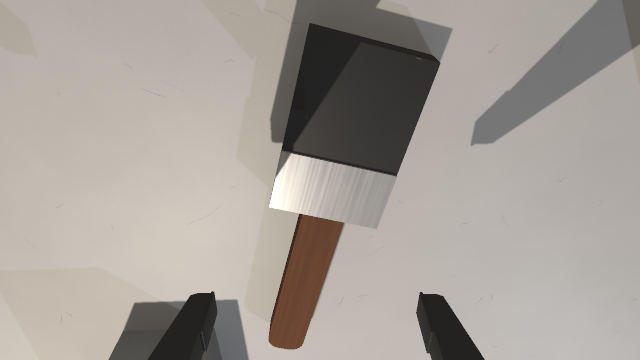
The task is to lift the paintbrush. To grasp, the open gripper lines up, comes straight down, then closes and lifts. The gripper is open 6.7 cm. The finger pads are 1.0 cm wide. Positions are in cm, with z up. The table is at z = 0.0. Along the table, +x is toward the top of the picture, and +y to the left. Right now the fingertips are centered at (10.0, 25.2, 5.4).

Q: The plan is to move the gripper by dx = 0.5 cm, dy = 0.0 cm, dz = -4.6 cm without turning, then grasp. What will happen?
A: It's held firmly, and lifts cleanly.

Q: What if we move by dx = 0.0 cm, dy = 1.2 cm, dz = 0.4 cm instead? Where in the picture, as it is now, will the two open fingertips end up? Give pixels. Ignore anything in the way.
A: (177, 310) and (384, 311)

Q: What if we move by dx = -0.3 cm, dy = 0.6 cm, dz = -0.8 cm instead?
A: (204, 290) and (393, 291)

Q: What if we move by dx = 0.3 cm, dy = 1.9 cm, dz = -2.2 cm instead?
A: (177, 252) and (355, 253)
